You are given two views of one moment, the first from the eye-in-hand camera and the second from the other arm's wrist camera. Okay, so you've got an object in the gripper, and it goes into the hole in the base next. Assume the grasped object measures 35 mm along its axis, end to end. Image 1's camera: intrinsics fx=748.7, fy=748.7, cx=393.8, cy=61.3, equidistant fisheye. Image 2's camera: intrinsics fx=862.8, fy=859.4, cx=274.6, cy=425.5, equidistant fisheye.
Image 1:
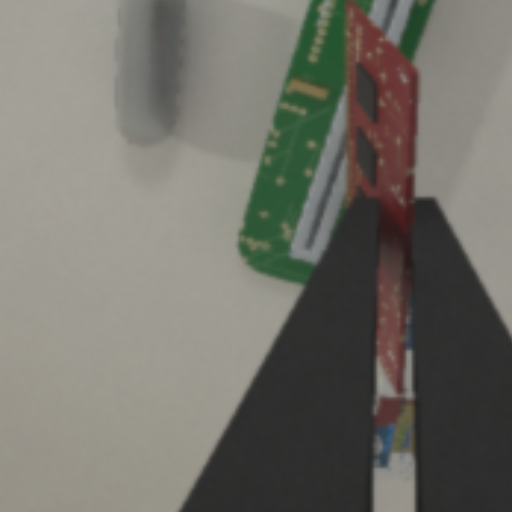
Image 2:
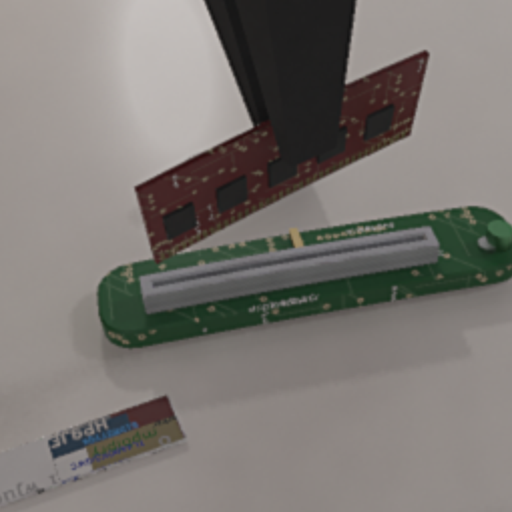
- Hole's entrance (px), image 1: [351, 126]
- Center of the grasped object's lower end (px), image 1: [349, 165]
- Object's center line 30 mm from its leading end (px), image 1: [397, 247]
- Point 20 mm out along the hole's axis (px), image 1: [348, 159]
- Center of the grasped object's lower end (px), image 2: [287, 193]
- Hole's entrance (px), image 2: [290, 258]
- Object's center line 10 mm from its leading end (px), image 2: [287, 172]
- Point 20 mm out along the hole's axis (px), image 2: [287, 201]
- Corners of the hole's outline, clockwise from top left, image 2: [156, 280], [418, 234], [420, 239], [157, 285]
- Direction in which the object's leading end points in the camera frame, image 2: [0.00, 0.28, 0.96]
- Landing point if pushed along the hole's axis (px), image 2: [290, 258]
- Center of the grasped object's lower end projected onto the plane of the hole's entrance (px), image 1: [351, 126]
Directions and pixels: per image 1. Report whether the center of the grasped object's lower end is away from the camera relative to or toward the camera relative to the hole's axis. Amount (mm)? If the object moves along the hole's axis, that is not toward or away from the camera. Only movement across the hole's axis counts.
0.0 mm
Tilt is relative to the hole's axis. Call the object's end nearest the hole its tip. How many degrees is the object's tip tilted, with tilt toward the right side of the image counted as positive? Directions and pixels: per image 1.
-19.8°
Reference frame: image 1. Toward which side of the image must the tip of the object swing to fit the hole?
Right
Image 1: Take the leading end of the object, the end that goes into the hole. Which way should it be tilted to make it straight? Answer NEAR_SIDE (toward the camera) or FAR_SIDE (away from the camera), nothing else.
FAR_SIDE
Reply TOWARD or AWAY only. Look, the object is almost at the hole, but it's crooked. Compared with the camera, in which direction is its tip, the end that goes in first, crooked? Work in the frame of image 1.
TOWARD
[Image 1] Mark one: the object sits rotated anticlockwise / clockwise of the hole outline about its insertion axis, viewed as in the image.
anticlockwise
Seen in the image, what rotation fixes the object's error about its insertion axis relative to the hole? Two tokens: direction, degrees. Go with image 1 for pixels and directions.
clockwise 19.1
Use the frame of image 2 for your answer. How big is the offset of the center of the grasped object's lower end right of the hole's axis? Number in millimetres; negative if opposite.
0.0
